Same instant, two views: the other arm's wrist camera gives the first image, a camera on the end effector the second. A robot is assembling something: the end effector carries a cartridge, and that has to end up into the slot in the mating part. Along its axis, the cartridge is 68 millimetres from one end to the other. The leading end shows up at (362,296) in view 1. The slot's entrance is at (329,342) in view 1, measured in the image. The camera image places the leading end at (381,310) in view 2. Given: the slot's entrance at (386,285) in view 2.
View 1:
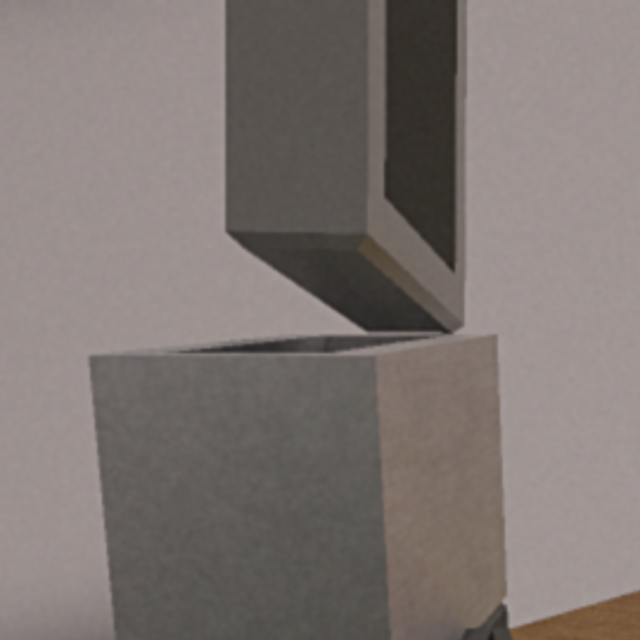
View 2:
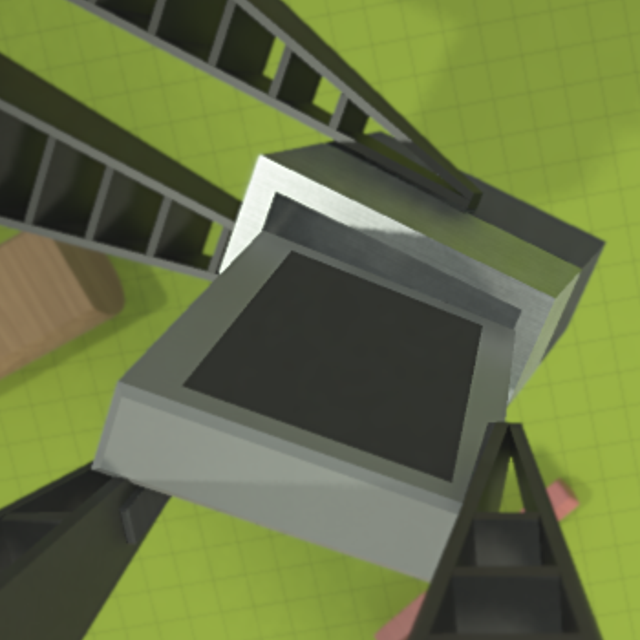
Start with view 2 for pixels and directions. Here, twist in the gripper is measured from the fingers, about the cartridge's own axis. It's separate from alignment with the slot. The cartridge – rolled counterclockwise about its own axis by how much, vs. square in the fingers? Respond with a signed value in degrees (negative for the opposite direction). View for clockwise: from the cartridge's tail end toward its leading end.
-24
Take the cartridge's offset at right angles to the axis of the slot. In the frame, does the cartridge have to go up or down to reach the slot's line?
It has to go up in the frame.
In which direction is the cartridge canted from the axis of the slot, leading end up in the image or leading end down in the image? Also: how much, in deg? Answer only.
5° up
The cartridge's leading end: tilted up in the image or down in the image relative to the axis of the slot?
up
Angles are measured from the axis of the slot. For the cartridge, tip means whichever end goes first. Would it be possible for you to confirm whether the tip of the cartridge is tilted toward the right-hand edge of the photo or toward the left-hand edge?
It is tilted toward the left-hand edge.
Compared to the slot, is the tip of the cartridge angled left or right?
Left.
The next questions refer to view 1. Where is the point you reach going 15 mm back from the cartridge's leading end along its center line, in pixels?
(363,124)
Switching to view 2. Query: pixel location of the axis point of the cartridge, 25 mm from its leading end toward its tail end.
(357,363)
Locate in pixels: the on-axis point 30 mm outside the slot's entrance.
(318,326)
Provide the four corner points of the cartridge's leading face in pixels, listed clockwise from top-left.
(268,237), (507,331), (488,378), (251,287)
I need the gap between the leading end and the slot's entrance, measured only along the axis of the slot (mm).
3.9
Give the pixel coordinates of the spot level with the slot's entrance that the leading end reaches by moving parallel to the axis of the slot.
(389,305)
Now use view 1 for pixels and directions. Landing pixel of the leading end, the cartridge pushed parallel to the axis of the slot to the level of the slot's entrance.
(365,341)
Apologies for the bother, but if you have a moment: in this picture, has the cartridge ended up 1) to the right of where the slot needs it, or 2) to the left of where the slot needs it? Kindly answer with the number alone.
1
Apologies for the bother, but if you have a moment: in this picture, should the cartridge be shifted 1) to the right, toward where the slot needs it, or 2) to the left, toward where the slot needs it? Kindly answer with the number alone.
2
